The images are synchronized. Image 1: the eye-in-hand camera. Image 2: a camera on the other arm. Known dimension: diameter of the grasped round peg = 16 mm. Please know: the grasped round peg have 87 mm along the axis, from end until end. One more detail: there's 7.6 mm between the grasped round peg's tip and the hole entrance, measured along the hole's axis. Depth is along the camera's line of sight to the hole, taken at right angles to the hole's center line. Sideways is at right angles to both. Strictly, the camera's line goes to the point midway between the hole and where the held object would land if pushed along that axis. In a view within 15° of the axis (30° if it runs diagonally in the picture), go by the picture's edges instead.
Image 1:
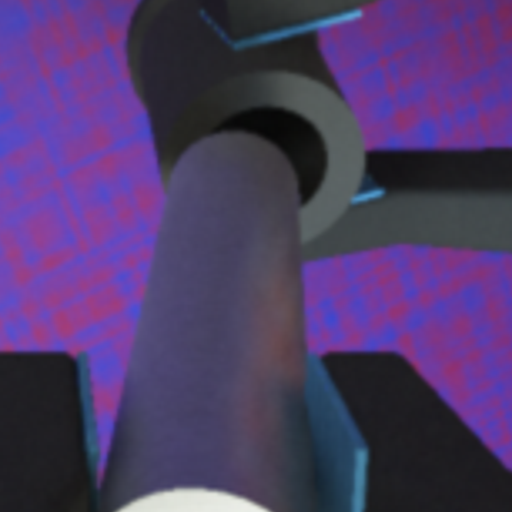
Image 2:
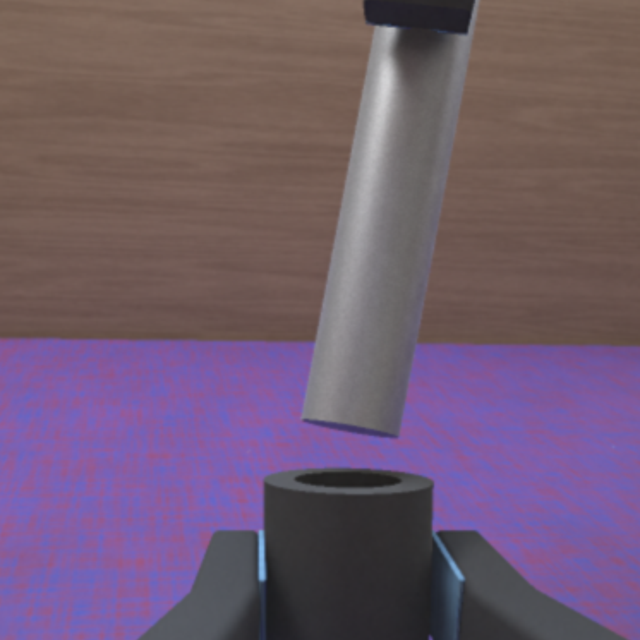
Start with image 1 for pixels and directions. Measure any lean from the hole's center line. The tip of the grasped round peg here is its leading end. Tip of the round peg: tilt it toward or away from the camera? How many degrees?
Toward, 12°

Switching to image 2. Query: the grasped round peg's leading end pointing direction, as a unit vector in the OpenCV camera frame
[-0.19, 0.98, -0.03]

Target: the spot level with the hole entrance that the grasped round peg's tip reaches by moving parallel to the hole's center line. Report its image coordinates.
x=348, y=474

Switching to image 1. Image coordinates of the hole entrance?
x=262, y=165

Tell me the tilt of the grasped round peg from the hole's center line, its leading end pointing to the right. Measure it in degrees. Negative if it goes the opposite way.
6

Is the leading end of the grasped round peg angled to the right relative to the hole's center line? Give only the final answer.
yes

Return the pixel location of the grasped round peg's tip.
x=233, y=193

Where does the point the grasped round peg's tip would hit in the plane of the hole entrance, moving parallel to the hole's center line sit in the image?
x=224, y=166

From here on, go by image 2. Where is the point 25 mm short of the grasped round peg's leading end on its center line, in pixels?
x=377, y=278

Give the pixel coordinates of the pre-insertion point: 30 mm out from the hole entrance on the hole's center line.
x=350, y=284

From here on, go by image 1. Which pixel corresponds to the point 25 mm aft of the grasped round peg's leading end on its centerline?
x=226, y=265

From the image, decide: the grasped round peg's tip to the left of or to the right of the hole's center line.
left

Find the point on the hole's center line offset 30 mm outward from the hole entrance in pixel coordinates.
x=305, y=285

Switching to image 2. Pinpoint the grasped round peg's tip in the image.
x=349, y=428

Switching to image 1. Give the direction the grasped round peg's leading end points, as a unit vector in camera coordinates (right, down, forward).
[0.19, -0.30, 0.93]

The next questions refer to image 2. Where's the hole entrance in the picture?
x=347, y=479
